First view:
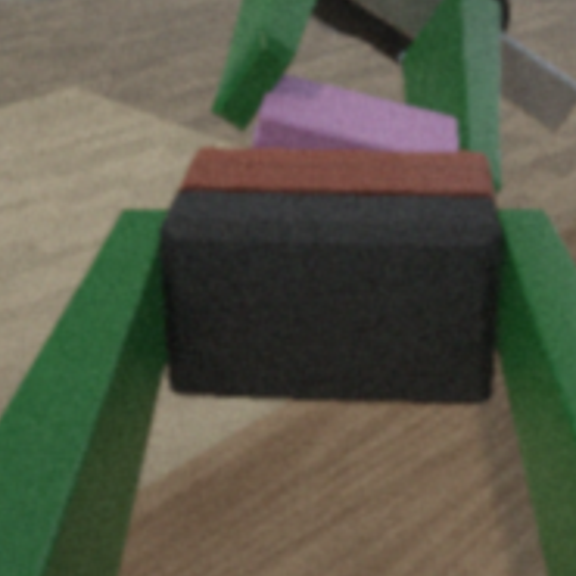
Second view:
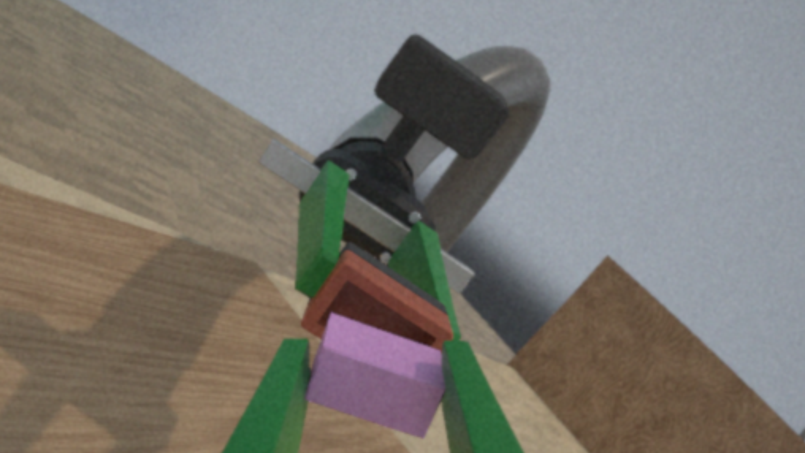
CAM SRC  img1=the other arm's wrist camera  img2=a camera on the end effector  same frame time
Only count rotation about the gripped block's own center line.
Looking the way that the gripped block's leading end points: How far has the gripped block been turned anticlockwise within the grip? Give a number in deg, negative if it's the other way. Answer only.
-19
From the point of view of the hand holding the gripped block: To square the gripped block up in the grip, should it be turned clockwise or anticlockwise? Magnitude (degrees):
Anticlockwise, 19°
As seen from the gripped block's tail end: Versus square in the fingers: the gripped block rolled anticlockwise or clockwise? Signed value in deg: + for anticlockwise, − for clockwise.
-19
